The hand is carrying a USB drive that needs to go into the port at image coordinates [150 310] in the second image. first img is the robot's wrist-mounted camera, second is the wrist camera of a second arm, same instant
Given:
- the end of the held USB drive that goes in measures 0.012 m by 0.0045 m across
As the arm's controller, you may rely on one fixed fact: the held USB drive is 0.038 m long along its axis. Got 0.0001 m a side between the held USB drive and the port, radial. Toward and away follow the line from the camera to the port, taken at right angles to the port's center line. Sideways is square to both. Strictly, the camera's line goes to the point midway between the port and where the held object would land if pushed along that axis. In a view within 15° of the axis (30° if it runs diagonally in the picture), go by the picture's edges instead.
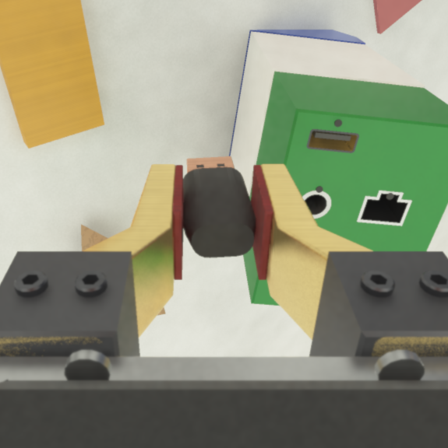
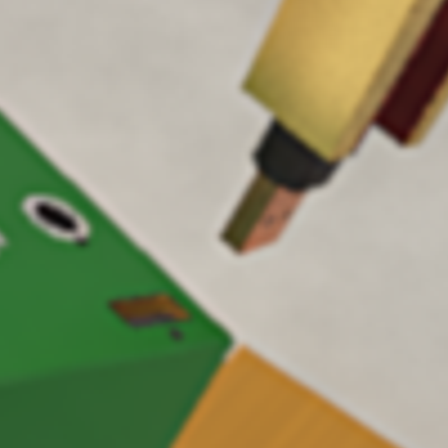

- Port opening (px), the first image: (332, 141)
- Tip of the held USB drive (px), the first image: (209, 164)
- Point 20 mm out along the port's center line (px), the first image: (355, 175)
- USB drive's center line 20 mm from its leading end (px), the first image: (215, 199)
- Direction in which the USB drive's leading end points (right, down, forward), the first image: [-0.04, -0.48, 0.87]
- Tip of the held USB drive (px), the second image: (247, 240)
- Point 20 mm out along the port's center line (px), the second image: (222, 175)
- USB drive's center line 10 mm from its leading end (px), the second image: (282, 183)
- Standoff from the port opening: 1.7 mm
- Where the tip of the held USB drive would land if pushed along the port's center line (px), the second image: (242, 250)
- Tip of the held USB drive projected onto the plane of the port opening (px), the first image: (208, 162)

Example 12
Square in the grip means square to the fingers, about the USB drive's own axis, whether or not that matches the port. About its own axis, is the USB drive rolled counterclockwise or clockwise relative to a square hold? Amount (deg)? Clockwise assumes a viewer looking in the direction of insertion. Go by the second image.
Counterclockwise, 2.2°

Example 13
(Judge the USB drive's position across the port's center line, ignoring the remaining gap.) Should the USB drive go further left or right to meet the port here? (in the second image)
left

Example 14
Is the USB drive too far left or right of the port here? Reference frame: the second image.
right

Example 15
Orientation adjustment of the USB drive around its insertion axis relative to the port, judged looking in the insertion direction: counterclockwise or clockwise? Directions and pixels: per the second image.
clockwise

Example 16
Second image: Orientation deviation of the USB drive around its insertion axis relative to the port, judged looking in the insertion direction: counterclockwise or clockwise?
counterclockwise

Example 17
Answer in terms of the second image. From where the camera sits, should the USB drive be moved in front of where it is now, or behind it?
in front

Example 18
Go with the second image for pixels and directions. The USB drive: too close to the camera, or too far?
Too far

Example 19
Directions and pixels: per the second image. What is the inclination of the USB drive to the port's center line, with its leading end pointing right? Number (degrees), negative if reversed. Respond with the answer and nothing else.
-1.1

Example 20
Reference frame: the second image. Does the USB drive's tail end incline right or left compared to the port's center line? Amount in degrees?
Right, 1.1°

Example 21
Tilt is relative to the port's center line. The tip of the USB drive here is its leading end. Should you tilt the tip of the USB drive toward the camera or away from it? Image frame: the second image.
toward
